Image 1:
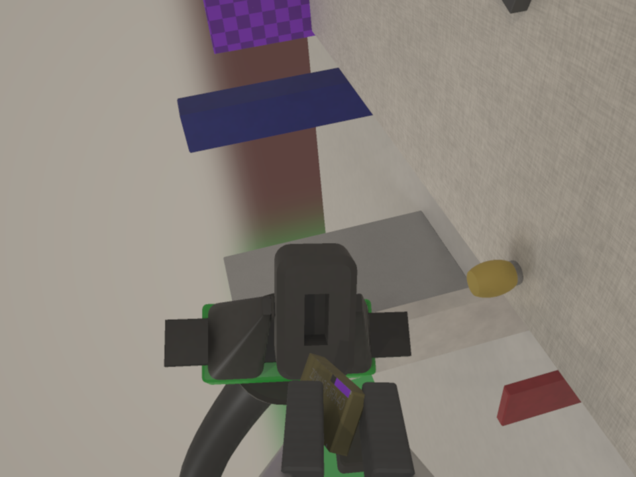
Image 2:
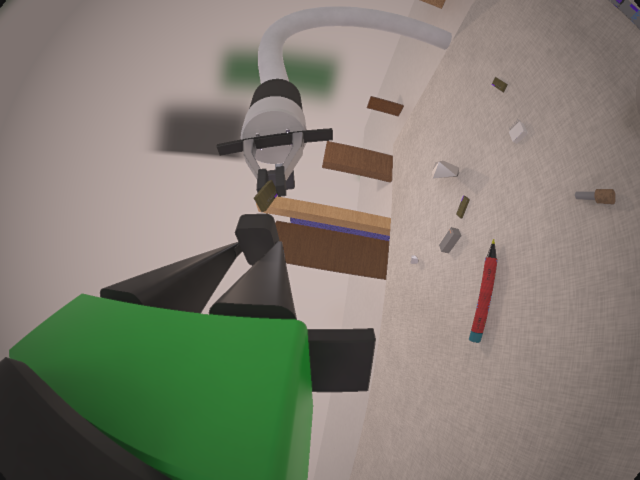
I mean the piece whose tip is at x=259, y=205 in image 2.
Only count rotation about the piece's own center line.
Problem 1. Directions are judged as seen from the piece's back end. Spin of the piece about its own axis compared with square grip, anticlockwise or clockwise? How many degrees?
19 degrees clockwise
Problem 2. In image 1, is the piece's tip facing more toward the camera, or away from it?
away
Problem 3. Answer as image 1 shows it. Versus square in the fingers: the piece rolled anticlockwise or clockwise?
clockwise
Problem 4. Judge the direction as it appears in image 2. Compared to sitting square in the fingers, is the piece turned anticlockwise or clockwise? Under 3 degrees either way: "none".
anticlockwise
